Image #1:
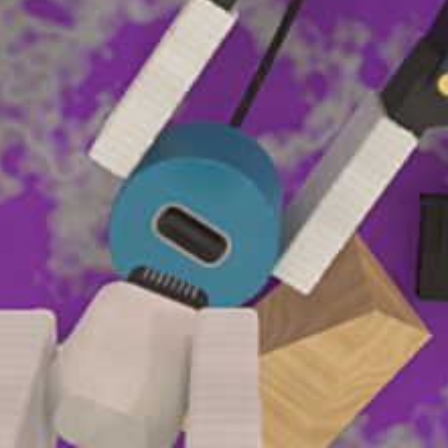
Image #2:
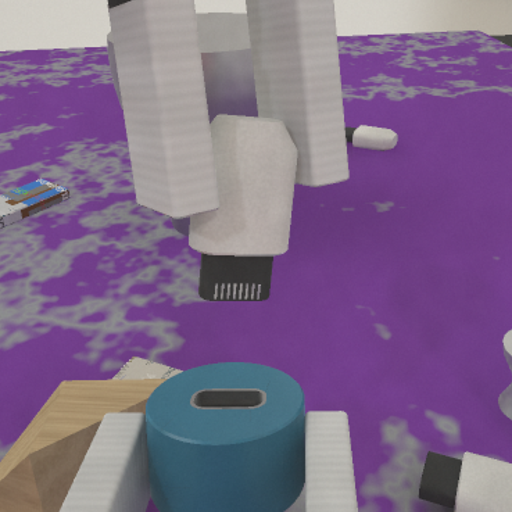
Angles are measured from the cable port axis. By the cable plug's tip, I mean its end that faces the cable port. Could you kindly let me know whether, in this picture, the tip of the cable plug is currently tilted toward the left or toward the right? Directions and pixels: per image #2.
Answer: The tip is tilted toward the left.
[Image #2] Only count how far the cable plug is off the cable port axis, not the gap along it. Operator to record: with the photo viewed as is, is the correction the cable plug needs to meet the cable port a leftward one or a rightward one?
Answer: Leftward
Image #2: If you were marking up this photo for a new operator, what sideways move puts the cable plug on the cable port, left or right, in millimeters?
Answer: Left, 2 mm
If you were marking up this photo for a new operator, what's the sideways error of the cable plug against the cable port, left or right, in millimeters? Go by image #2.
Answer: Right, 2 mm
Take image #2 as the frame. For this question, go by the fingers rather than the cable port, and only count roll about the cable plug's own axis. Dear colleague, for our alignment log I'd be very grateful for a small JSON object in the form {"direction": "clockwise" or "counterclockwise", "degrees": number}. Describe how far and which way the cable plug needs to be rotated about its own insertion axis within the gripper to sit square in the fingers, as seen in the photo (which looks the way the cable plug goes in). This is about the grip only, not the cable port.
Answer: {"direction": "counterclockwise", "degrees": 18.5}
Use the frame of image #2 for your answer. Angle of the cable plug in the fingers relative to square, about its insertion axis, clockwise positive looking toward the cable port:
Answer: +18.5°
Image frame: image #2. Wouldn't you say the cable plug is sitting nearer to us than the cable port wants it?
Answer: Yes
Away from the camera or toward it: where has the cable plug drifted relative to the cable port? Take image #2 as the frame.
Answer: Toward it
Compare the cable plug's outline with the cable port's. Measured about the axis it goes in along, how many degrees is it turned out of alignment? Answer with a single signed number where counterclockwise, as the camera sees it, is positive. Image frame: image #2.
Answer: +15.5 degrees
